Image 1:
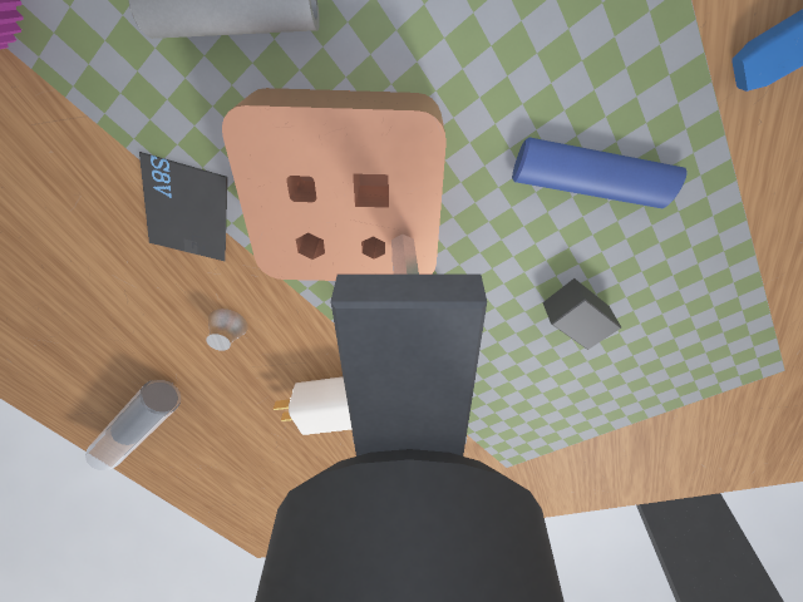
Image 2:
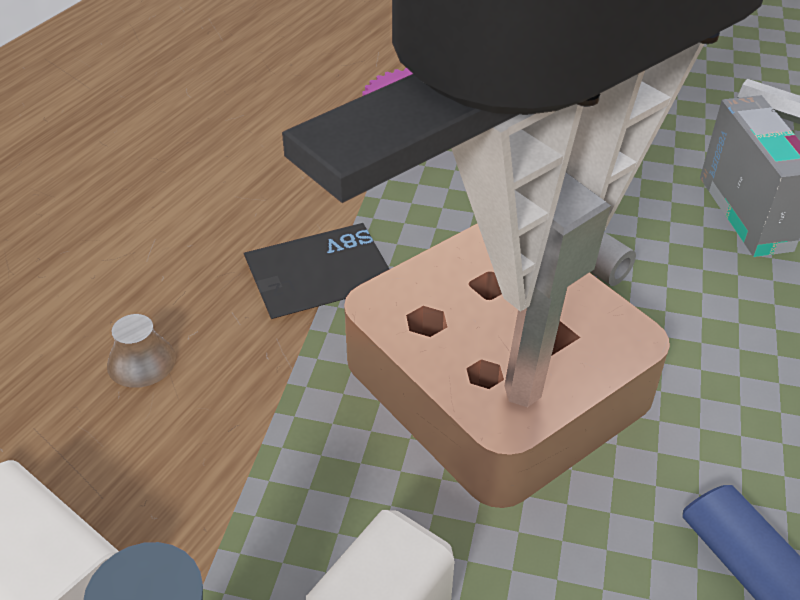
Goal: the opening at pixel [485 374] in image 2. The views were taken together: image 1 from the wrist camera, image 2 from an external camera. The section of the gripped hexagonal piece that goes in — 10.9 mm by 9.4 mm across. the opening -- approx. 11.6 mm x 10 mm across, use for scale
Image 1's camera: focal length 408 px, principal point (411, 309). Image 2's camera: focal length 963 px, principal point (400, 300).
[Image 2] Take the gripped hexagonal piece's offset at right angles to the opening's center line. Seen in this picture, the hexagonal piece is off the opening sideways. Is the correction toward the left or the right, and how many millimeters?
Toward the left, 11.2 mm

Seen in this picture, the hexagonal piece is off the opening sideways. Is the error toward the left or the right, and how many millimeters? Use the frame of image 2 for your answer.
Toward the right, 11.2 mm

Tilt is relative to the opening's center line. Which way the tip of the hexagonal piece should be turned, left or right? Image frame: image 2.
It should be turned to the right.

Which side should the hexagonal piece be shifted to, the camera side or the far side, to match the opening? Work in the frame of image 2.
The far side, 6.2 mm.

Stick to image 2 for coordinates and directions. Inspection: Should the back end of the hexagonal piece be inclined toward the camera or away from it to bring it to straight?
The back end should be inclined 4° away from the camera.
